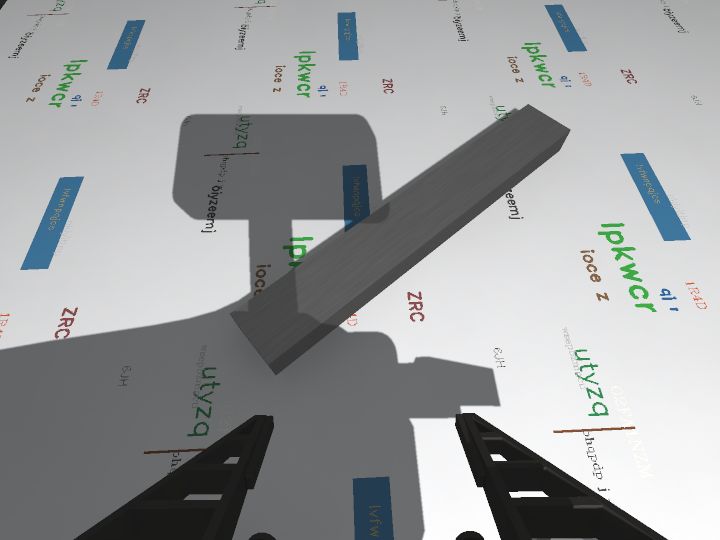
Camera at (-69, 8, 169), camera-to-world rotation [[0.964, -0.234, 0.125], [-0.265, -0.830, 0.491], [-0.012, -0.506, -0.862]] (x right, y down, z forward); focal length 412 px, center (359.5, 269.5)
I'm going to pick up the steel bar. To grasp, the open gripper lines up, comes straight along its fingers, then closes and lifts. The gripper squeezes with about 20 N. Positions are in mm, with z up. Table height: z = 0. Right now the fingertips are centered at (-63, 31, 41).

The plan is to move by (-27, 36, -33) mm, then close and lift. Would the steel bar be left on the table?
Yes

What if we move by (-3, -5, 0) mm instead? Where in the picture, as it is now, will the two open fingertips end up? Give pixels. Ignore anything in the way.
(267, 440) and (452, 439)

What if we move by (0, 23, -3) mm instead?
(264, 353) and (427, 351)

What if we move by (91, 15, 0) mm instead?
(527, 302) and (685, 301)

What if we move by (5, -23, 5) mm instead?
(304, 500) and (510, 498)

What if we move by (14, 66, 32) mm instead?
(264, 176) and (435, 174)

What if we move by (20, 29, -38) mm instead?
(326, 354) and (455, 352)
